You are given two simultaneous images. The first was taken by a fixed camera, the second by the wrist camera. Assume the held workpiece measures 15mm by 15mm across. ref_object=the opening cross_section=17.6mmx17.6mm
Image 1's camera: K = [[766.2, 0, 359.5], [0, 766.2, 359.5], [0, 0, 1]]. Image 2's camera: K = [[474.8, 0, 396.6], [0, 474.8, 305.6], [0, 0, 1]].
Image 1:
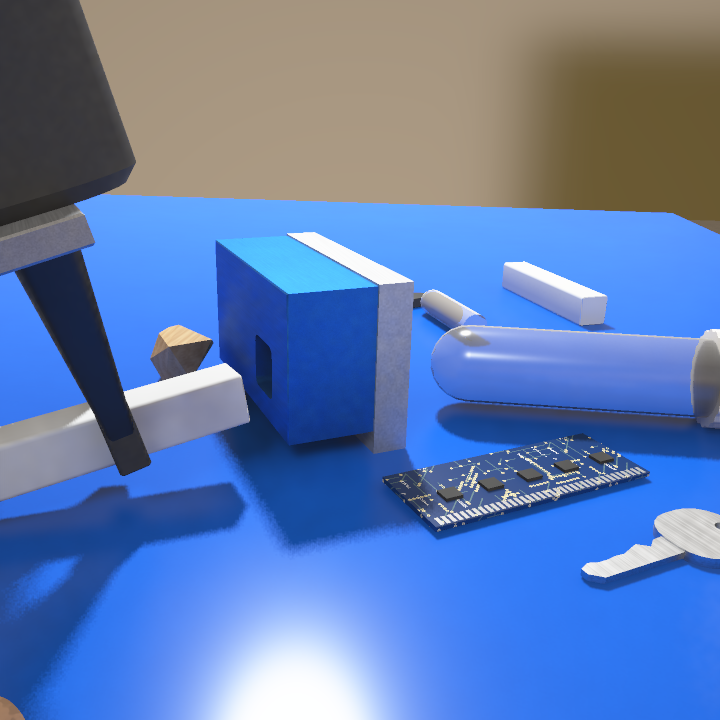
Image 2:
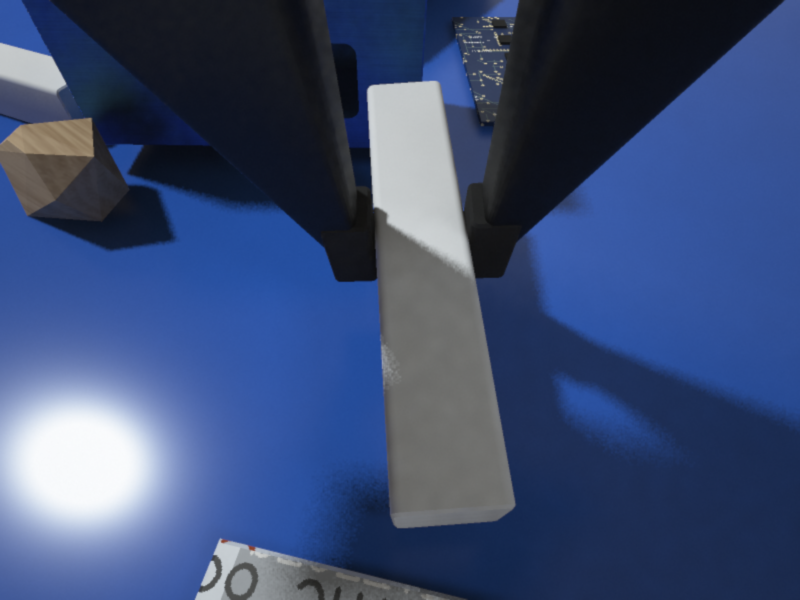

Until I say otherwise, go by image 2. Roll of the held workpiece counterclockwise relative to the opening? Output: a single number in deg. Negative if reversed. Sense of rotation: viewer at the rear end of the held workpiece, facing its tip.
3
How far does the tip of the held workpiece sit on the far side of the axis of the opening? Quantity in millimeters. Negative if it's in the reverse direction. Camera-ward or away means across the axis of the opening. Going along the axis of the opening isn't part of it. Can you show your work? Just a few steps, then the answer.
Image 2: tip at [404, 113], opening at [320, 82]
Image 1: tip at [237, 391], opening at [263, 366]
Let g be the gap along the axis, d the offset away from image 2's camera, and s the offset to the right in image 2
s ≈ 19.2 mm
In image 2 it looks 0.9 mm out along the axis: 0.47 g + 0.87 d - 0.15 s = 0.9
In image 1 it looks 8.3 mm out along the axis: 0.96 g + 0.13 d - 0.24 s = 8.3
Solving: g = 13.9 mm, d = -3.1 mm
So: -3.1
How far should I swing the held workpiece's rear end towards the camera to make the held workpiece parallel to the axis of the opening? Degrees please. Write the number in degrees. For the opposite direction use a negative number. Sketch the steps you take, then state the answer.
If it were straight, the held workpiece would be seen about 30° from end-on
It's seen about 38° from end-on
Its rear end leans 38 - 30 = 8° farther from the camera, so its tip points closer to the camera
So: 8
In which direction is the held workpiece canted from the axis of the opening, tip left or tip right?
left
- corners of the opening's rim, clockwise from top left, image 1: [255, 332], [271, 349], [272, 401], [256, 382]
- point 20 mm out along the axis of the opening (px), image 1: [201, 374]
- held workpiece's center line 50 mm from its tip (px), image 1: [61, 444]
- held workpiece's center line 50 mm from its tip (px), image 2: [427, 318]
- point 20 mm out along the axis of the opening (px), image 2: [310, 130]
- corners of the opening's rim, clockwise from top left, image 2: [274, 42], [355, 43], [359, 118], [288, 117]
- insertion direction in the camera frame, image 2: [0.00, -0.79, 0.62]
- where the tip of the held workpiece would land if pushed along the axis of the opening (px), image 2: [403, 81]
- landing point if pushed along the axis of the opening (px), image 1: [282, 385]
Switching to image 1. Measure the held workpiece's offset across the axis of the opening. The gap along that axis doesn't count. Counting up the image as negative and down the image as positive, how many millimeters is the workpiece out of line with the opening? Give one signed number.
+6.7 mm
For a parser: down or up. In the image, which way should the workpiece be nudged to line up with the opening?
up
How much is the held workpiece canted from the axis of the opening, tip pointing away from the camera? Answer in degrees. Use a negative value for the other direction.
1
